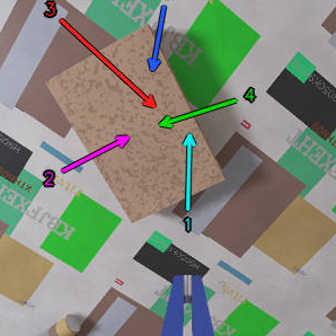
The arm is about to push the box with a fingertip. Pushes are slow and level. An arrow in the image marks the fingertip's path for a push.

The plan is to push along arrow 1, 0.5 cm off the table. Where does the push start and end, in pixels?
From [187, 209] to [189, 135]

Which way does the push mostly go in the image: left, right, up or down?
up

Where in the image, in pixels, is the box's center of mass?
[141, 129]

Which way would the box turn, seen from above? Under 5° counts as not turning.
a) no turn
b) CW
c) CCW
c
